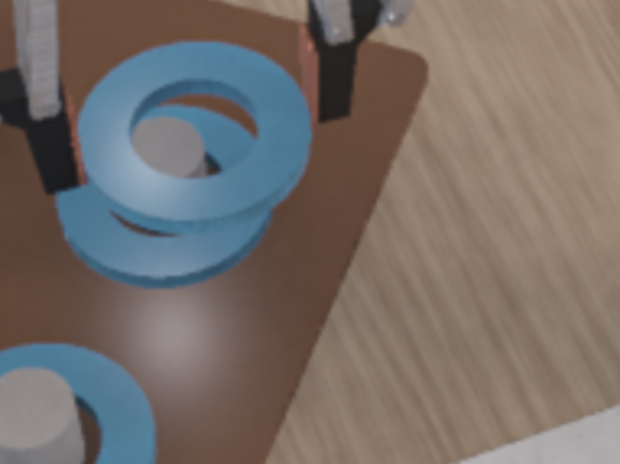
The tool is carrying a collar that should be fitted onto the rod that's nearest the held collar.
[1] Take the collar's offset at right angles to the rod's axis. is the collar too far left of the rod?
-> no
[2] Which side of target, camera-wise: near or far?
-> Near.
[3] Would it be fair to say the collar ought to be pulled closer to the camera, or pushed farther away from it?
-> pushed
